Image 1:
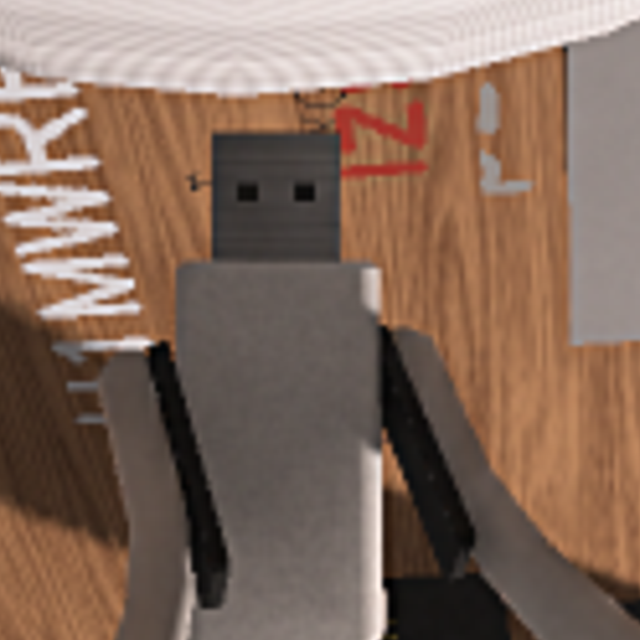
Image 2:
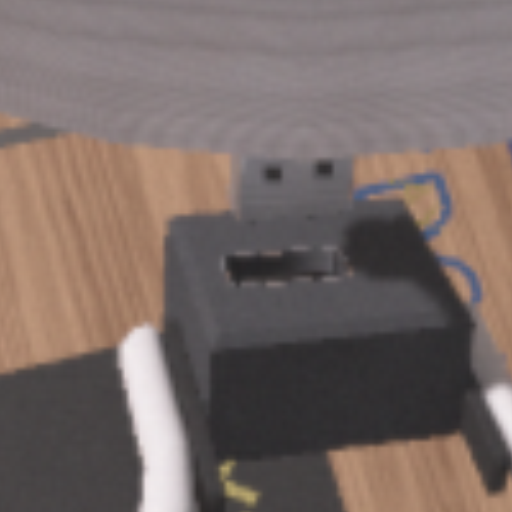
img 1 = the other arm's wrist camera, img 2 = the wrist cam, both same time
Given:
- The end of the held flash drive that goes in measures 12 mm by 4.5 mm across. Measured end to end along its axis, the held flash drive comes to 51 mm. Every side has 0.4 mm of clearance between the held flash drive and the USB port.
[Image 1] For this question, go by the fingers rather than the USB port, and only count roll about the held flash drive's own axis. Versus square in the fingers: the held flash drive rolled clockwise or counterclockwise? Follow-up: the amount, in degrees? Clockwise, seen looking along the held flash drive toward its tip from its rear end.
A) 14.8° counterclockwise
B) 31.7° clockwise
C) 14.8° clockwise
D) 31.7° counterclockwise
A
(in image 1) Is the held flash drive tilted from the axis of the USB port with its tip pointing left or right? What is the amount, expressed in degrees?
0.2° left
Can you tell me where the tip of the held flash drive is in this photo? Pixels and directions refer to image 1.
(275, 133)
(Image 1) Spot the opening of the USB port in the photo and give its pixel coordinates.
(273, 56)
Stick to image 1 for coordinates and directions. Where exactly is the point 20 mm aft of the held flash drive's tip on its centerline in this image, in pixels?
(276, 348)
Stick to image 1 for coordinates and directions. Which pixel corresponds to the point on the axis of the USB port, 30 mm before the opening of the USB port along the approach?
(274, 378)
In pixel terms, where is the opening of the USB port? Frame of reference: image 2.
(285, 266)
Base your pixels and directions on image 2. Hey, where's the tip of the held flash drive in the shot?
(289, 207)
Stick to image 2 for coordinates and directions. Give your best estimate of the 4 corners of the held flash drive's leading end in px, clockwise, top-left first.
(227, 201), (338, 191), (350, 214), (237, 224)
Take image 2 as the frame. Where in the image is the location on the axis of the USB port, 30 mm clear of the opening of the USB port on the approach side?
(305, 8)
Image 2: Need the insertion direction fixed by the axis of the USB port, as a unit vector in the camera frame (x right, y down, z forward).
[-0.07, 0.86, 0.50]
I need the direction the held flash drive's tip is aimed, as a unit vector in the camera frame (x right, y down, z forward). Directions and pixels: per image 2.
[-0.07, 0.86, 0.50]
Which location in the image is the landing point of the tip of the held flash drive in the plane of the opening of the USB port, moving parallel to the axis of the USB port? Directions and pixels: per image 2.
(284, 266)
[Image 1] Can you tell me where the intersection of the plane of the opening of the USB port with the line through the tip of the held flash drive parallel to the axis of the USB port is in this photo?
(275, 56)
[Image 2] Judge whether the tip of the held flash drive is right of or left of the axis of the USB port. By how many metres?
0.000 m
